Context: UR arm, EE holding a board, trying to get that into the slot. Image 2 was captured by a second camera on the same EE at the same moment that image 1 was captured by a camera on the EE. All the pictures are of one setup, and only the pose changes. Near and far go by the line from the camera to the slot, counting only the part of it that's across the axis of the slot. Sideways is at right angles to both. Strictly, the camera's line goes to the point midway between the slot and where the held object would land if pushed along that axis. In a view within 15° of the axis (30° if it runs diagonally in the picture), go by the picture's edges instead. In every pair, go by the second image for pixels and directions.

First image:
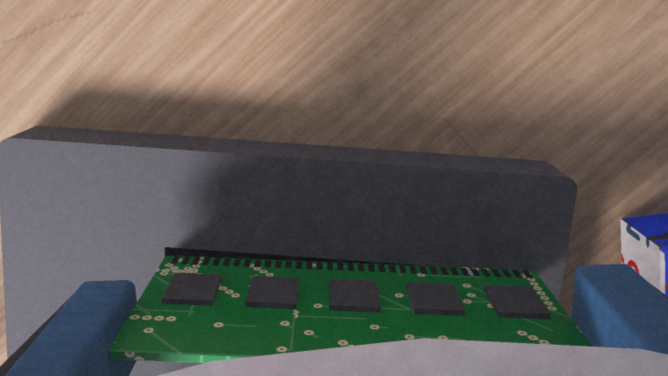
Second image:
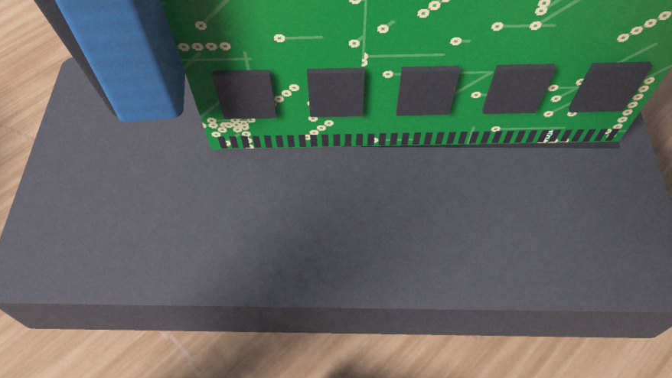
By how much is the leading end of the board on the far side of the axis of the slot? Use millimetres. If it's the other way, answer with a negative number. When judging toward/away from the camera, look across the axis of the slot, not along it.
-0.1

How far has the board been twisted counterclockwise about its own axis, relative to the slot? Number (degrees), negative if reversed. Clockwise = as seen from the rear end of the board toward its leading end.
2

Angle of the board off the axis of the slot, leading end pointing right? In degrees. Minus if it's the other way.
0

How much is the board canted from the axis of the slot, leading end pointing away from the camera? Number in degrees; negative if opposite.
1

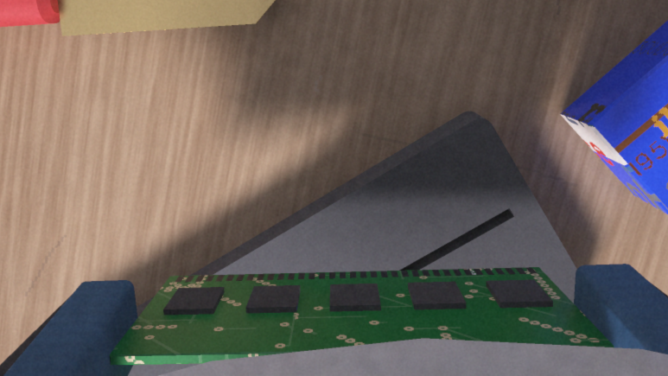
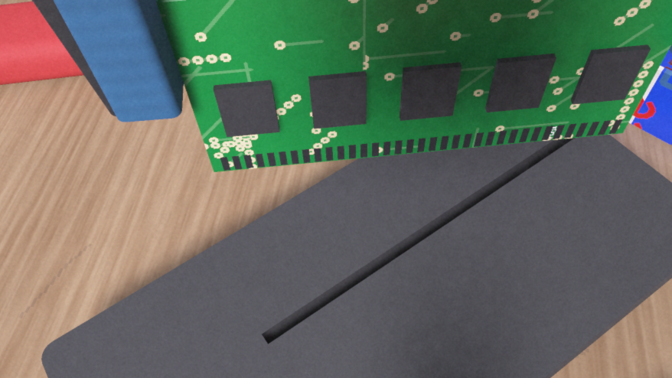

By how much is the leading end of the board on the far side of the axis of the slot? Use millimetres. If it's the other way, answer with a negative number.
8.3

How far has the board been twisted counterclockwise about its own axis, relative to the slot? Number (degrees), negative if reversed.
-30

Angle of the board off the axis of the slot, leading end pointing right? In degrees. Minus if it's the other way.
0

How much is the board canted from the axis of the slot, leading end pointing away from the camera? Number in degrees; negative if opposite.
-2

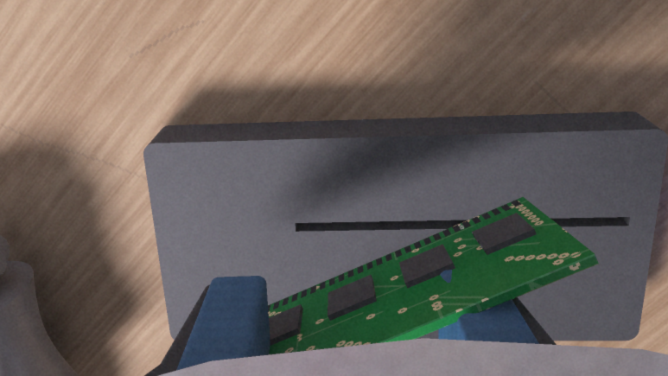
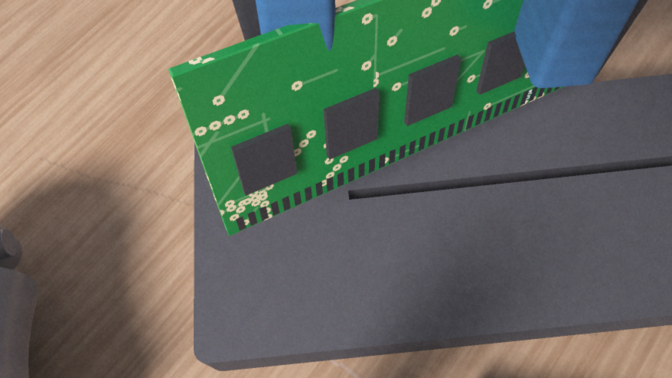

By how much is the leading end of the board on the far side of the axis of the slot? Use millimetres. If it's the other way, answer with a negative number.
-12.7

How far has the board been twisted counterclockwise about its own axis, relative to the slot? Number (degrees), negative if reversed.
23

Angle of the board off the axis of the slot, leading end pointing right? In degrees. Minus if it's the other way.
4

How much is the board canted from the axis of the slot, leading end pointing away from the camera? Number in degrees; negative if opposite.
-10

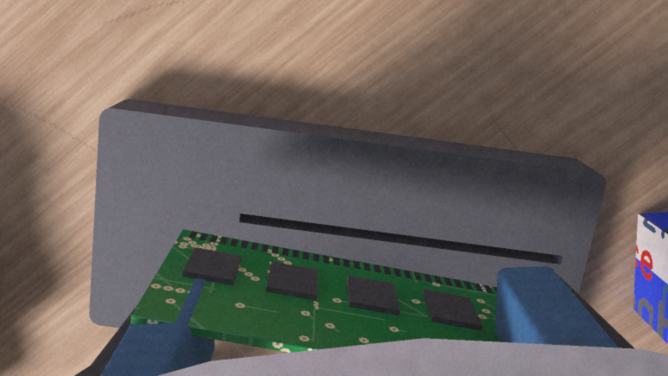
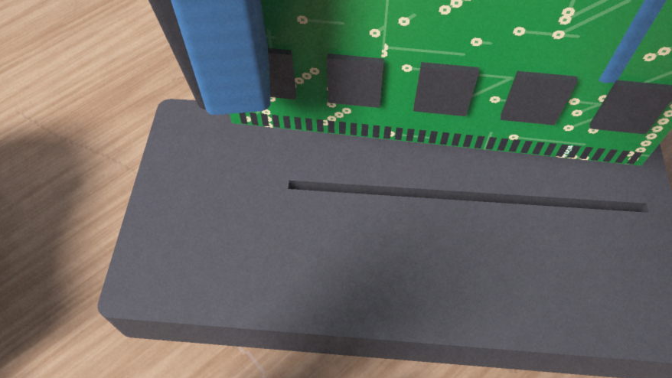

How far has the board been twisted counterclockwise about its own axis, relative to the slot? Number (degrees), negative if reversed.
-3

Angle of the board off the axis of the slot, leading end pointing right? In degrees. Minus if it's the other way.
0

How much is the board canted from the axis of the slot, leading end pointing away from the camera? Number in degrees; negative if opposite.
0
